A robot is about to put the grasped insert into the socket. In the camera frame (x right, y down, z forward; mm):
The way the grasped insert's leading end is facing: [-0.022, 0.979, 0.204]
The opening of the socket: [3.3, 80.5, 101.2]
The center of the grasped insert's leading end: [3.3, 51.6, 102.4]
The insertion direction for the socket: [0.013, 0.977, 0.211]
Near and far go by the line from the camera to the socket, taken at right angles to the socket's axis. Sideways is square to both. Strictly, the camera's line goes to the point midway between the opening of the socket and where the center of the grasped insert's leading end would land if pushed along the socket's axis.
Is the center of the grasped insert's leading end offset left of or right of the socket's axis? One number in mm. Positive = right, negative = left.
0.2
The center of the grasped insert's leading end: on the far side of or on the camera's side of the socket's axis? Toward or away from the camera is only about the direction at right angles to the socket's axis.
far side
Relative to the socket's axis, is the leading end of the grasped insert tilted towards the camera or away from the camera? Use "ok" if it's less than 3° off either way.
ok
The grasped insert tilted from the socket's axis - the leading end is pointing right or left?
left
